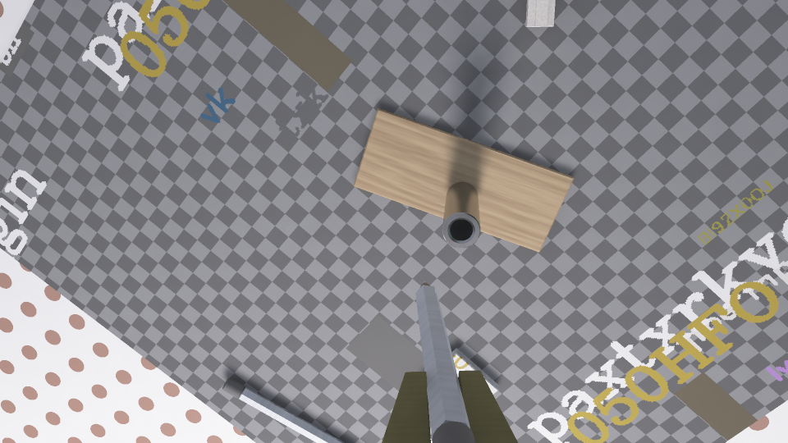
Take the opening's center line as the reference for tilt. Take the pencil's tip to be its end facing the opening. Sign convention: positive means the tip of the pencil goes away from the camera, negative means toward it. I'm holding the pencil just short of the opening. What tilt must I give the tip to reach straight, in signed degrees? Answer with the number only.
-9

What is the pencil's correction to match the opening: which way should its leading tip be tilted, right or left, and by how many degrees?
Right, 6 degrees

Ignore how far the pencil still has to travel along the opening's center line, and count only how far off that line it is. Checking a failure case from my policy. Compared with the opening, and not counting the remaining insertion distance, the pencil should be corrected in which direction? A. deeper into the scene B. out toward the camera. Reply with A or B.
B

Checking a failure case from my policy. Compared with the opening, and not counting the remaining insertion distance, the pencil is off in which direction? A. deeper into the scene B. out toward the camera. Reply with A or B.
A

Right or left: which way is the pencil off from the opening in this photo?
It's off to the left.
